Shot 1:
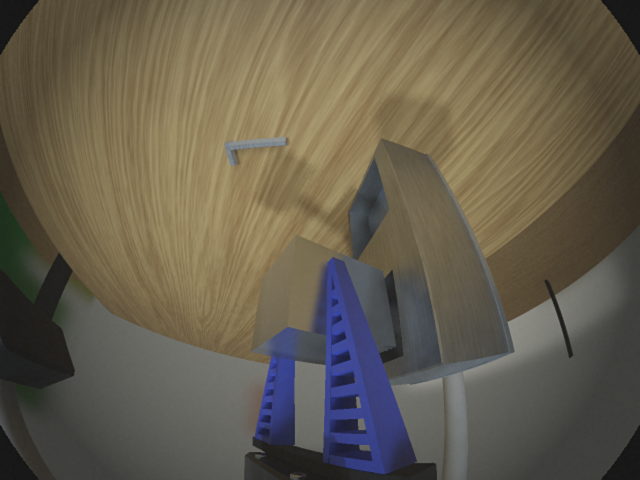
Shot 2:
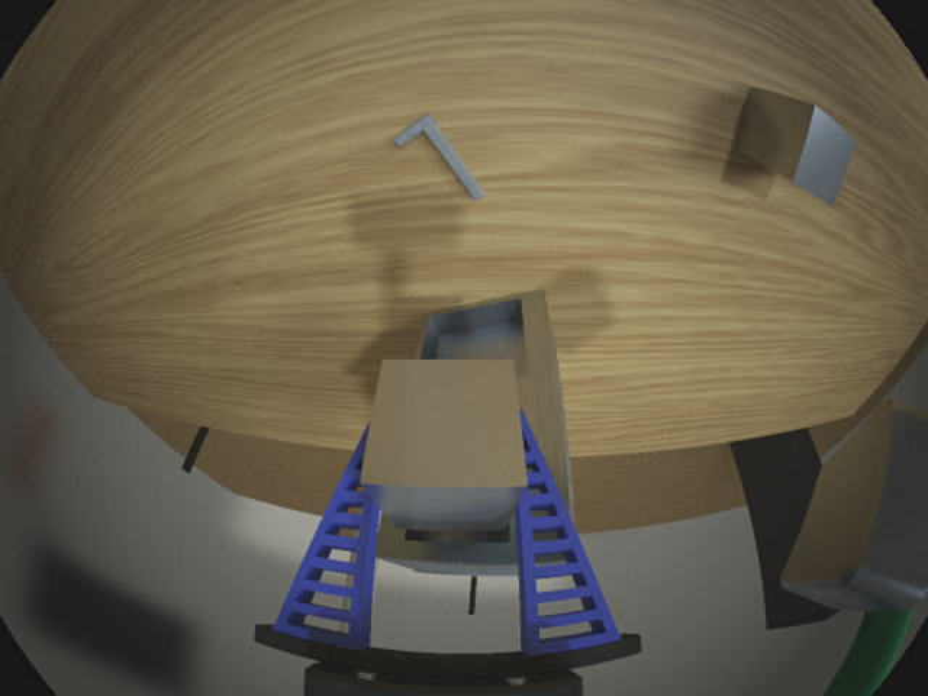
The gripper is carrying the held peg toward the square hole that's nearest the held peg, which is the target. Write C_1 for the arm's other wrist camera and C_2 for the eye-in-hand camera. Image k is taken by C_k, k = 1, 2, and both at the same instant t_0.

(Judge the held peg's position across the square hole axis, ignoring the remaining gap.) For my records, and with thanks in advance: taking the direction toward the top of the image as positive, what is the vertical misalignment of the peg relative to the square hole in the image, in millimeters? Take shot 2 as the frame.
+1.4 mm
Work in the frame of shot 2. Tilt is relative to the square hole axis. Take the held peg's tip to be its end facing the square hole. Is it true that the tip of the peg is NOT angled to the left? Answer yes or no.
no
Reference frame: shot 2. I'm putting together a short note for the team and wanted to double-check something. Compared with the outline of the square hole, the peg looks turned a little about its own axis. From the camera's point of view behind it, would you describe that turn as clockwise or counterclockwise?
Counterclockwise
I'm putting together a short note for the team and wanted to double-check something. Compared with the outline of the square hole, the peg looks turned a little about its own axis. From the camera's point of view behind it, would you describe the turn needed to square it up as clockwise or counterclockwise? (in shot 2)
Clockwise
